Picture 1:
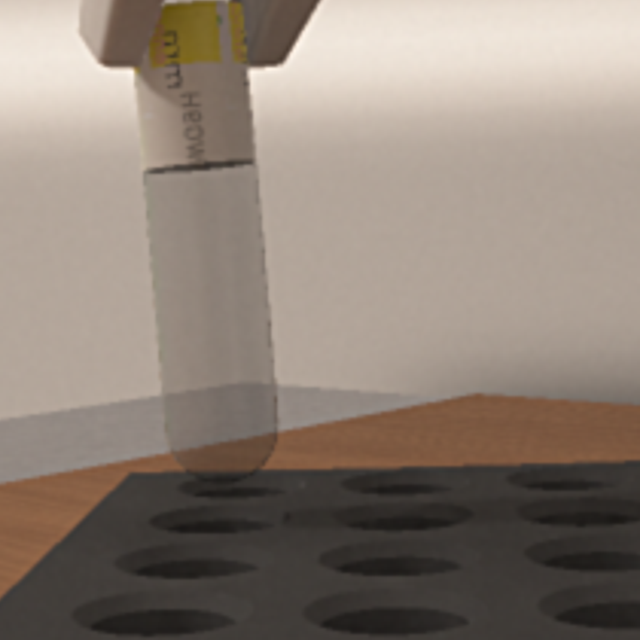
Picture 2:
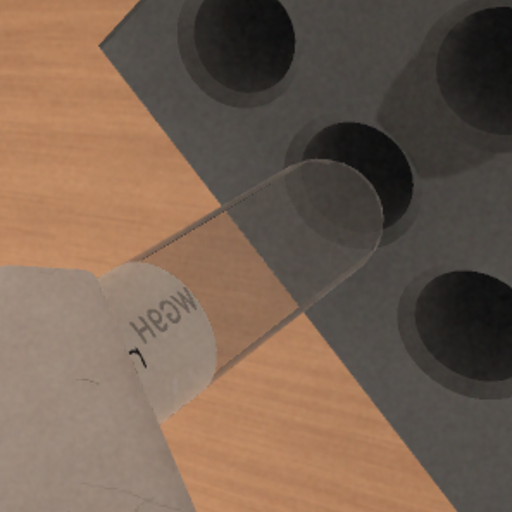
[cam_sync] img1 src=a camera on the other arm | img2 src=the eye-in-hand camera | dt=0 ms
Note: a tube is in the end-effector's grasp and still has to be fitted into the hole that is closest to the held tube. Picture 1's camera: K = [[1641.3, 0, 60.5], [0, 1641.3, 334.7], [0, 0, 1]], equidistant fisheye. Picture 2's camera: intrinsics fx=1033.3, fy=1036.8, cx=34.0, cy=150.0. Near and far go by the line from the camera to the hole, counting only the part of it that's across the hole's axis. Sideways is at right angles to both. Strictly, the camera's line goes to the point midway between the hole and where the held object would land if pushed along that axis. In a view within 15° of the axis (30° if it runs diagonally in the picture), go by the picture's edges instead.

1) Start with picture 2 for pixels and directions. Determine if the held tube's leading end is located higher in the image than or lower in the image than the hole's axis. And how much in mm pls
lower, 1.9 mm
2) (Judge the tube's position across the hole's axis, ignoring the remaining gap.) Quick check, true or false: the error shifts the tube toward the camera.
True
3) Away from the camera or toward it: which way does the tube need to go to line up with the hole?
away
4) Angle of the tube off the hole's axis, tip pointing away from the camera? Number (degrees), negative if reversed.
-3
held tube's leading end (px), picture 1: x=226, y=482
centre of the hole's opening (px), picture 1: x=219, y=518
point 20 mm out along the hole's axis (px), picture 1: x=214, y=388
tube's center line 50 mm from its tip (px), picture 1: x=198, y=150
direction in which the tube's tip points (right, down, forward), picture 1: [0.09, 1.00, 0.02]
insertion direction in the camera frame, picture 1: [0.05, 1.00, 0.08]
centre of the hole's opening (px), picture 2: x=349, y=182
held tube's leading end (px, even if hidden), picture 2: x=347, y=200
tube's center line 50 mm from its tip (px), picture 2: x=140, y=340
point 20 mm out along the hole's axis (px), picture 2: x=291, y=229
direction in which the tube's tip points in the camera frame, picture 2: [0.68, -0.29, 0.68]
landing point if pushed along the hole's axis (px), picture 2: x=364, y=186
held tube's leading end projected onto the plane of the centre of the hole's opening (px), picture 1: x=227, y=521
